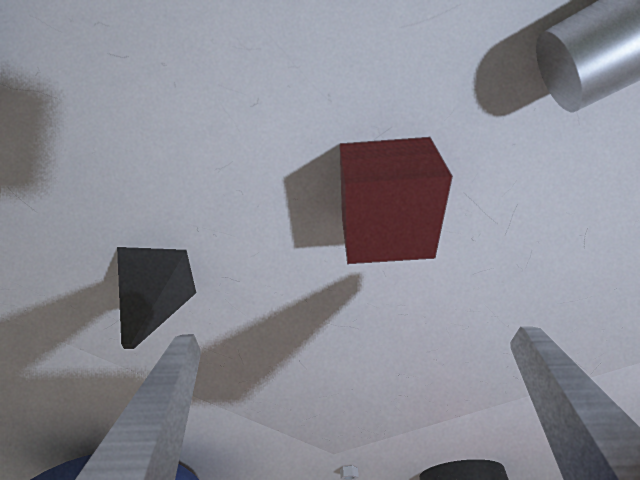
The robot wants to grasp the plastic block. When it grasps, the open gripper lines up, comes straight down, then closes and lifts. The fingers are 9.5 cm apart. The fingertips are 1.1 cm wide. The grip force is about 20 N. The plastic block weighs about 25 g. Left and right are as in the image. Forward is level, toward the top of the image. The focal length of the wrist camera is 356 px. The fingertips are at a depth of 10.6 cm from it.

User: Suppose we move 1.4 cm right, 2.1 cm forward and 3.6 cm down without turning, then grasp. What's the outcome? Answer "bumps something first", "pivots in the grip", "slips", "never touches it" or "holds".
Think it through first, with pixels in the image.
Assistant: Open fingertips: (250, 211) and (533, 206)
Their height above the table: 2.0 cm
Way in: clear.
The fingers overlap it by 0.6 cm from their tips.
Width at the pads: 3.1 cm
Once gripped, the pads press on it head-on.
Weight: about 25 g
Center of mass: (388, 201), 0.2 cm horizontally from the middle of where it's gripped
The pads can hold that.
Answer: holds
